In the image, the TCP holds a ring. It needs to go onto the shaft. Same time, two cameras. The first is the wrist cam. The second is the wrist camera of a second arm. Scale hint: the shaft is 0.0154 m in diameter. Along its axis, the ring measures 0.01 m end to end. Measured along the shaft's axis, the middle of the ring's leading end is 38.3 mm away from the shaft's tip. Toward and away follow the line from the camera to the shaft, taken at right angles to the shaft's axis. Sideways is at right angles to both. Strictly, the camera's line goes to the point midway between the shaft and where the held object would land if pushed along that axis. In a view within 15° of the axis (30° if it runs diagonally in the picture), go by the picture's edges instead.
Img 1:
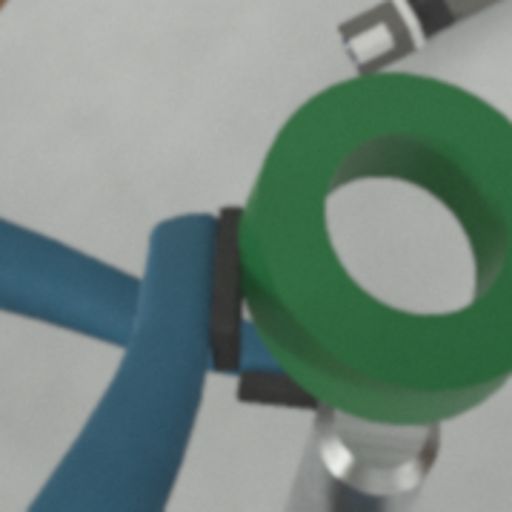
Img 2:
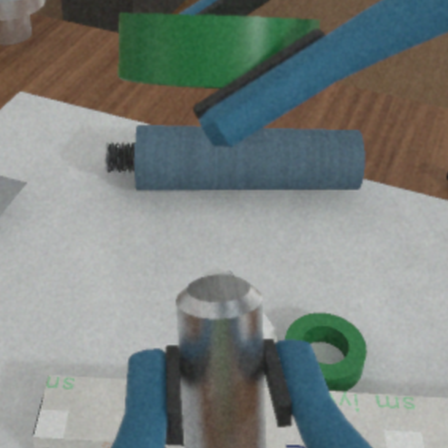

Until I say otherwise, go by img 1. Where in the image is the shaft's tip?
(380, 420)
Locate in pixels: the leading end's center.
(389, 261)
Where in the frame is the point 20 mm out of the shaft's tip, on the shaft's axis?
(412, 344)
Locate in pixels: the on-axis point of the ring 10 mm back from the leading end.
(417, 219)
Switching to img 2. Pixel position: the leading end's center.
(216, 80)
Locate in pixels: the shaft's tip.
(218, 288)
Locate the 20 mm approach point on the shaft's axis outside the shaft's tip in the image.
(213, 180)
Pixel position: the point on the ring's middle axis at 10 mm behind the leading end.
(219, 16)
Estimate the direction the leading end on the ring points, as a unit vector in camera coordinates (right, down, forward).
[-0.03, 0.99, 0.14]
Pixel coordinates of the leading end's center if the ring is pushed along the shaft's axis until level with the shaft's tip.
(225, 302)
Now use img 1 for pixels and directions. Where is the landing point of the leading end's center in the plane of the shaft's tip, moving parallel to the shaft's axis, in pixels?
(333, 422)
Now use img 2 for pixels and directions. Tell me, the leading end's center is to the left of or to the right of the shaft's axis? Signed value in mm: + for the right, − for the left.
+1.2
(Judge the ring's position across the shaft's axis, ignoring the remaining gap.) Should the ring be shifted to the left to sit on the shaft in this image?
Yes
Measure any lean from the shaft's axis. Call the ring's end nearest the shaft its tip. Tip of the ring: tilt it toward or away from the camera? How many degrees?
Away, 6°
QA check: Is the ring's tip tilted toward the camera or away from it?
The tip is tilted 6° toward the camera.
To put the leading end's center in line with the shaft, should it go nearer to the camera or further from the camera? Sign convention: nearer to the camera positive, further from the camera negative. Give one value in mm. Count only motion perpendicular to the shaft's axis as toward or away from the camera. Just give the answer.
-5.7
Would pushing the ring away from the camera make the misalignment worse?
No
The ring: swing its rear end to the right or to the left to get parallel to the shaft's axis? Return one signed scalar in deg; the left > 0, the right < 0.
+4
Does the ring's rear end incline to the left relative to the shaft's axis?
no
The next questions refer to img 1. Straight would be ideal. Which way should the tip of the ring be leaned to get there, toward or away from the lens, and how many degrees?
Toward the lens, 3°
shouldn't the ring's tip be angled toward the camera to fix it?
yes
